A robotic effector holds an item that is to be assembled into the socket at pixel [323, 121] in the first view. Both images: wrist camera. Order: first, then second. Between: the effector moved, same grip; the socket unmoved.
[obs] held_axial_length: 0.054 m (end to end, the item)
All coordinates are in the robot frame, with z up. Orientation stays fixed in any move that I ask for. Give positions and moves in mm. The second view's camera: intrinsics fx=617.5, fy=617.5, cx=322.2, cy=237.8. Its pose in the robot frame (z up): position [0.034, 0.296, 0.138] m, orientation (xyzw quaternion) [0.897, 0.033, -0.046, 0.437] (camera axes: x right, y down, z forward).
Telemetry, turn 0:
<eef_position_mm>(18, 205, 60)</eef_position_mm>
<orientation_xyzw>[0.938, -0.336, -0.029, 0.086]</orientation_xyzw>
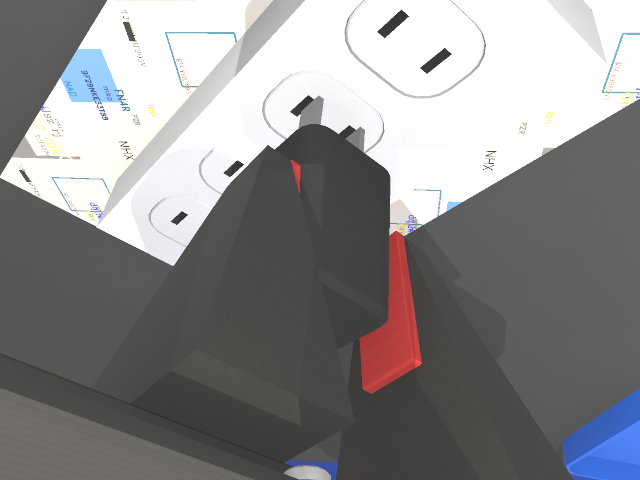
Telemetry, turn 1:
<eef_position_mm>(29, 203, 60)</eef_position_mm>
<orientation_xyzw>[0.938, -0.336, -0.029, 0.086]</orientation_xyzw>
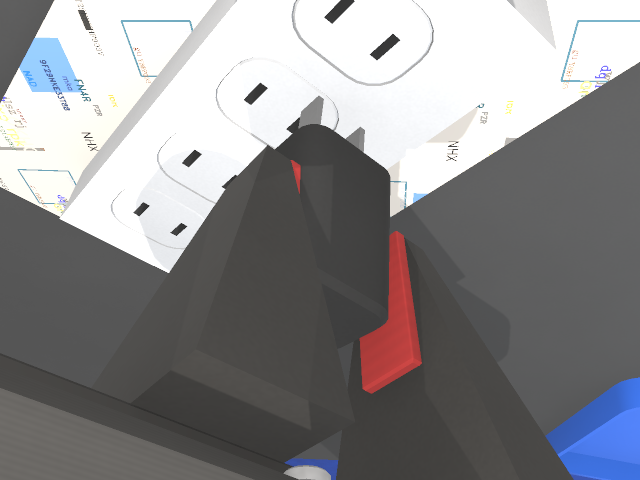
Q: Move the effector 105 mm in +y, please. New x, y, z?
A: (29, 308, 60)
